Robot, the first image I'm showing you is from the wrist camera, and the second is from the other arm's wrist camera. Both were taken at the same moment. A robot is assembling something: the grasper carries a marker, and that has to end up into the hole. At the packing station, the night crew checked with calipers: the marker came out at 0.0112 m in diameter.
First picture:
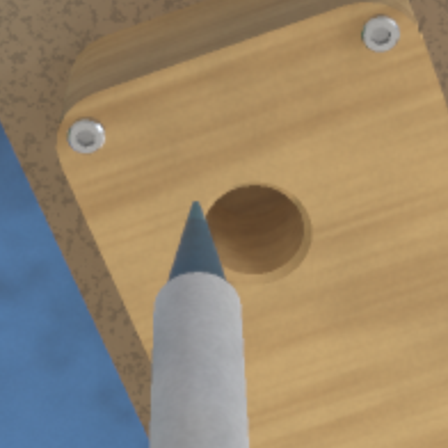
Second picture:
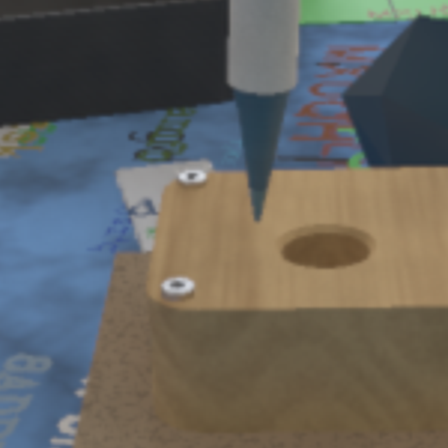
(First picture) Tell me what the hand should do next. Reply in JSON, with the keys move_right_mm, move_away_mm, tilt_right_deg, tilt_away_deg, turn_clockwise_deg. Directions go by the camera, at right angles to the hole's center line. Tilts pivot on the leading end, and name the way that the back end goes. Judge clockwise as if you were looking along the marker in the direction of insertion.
{"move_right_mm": 8.3, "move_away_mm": 9.2, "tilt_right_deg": 0, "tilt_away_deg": -4, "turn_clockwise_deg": 0}
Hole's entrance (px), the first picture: [253, 234]
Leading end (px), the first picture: [196, 204]
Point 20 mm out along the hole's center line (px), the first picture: [258, 306]
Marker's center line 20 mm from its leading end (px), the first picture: [197, 285]
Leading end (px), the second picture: [257, 220]
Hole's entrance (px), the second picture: [325, 245]
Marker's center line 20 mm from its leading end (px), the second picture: [261, 110]
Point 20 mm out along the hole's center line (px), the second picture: [322, 137]
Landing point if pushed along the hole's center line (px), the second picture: [258, 259]
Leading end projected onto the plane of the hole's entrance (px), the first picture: [196, 181]
